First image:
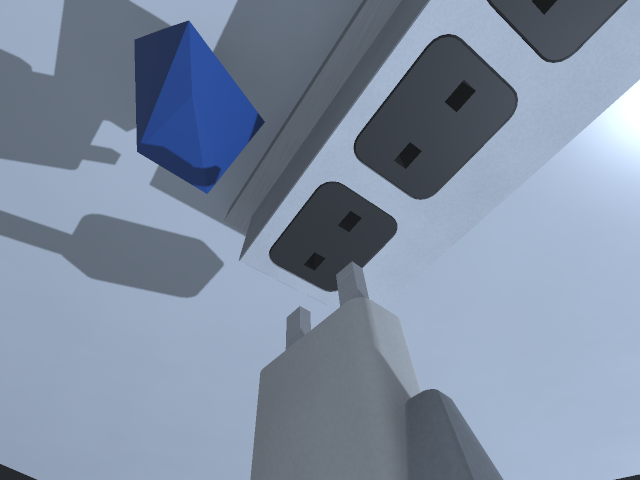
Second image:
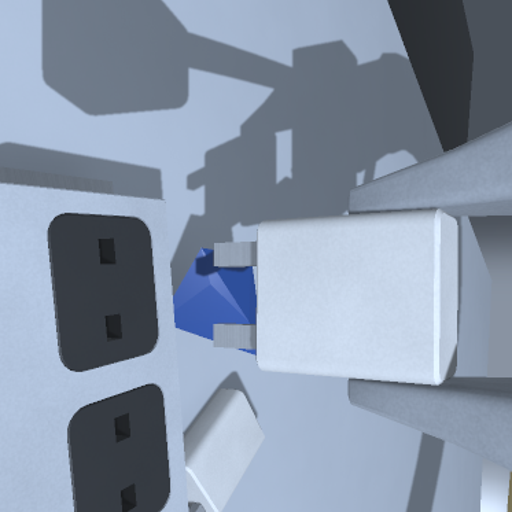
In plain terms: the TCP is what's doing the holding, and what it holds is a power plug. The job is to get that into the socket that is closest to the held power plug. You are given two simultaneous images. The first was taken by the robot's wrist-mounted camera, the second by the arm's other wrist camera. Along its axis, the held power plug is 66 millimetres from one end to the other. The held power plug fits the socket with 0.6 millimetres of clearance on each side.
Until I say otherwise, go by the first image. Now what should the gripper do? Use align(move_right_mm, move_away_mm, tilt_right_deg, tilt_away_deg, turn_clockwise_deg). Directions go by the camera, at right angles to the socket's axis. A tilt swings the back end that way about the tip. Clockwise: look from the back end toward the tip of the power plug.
align(3.4, 5.2, -3, -2, -6)
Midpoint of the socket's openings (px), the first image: (331, 242)
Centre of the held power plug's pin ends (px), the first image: (322, 292)
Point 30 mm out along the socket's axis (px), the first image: (334, 299)
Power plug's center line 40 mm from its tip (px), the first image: (333, 436)
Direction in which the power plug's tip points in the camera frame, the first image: [-0.05, -0.60, 0.80]
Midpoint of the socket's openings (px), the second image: (110, 289)
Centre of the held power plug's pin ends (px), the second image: (217, 295)
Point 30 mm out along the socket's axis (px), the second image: (194, 289)
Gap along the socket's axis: 32.4 mm
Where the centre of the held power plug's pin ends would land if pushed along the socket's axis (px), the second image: (128, 294)
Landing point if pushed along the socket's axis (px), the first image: (321, 231)

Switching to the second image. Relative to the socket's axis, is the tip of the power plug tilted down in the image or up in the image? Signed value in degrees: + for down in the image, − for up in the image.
-0.2
